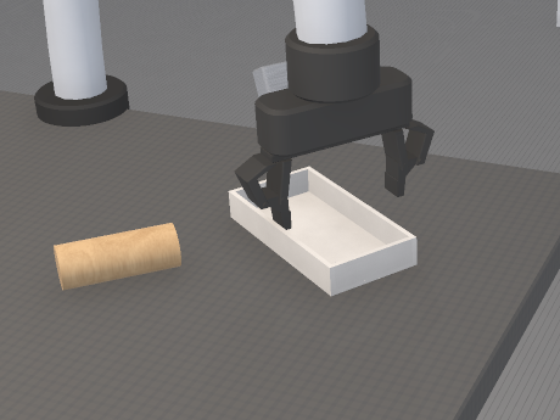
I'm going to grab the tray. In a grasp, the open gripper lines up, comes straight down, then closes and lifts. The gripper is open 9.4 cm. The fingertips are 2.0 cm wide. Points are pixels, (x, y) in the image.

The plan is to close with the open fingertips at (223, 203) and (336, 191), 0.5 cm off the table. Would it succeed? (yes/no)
no
